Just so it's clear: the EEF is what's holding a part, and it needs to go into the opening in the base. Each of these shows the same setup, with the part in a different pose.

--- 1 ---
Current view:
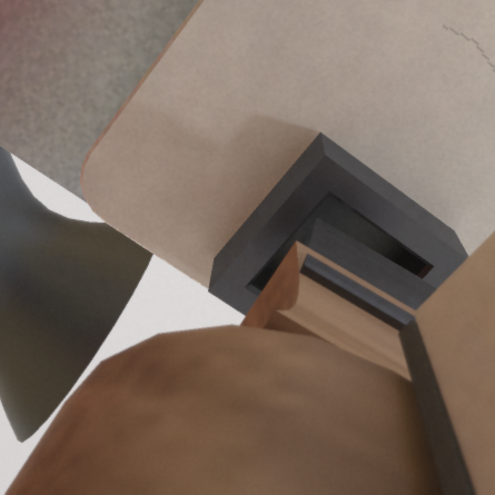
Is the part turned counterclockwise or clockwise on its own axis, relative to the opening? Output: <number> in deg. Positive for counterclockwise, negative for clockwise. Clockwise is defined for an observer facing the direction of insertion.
9
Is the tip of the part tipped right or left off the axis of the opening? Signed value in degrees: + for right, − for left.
11
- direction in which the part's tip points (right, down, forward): [0.19, -0.31, 0.93]

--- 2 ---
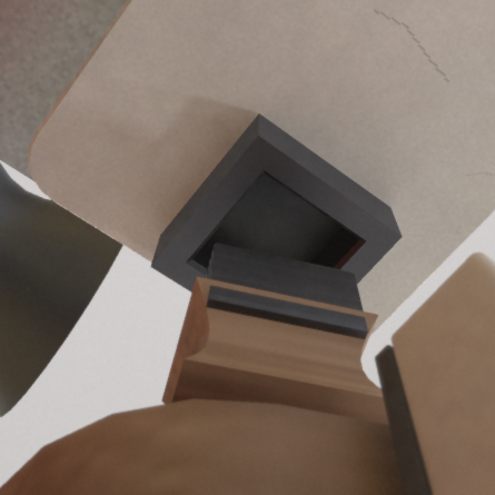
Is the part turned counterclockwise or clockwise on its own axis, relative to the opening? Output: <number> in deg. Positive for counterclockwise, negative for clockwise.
22
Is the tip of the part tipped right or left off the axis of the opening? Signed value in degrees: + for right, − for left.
-1
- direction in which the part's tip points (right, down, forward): [-0.03, -0.35, 0.94]
